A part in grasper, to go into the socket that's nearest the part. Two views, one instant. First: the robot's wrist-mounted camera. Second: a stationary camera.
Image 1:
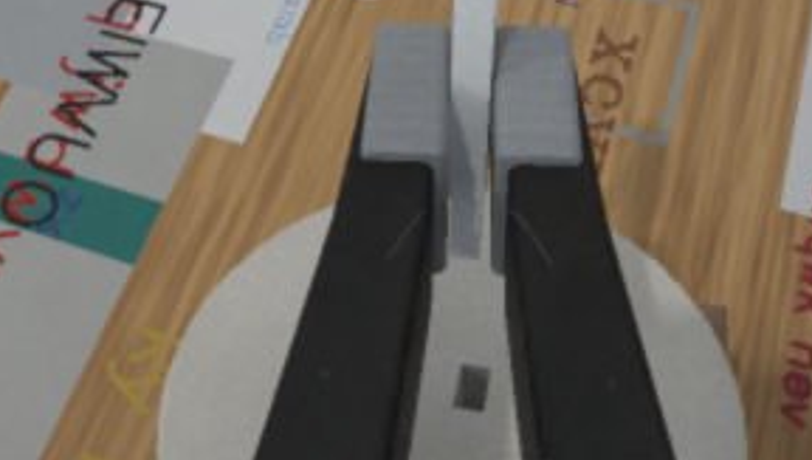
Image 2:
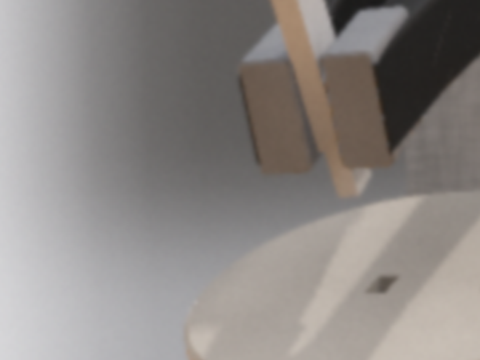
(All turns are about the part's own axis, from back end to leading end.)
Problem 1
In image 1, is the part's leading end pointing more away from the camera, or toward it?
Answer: away
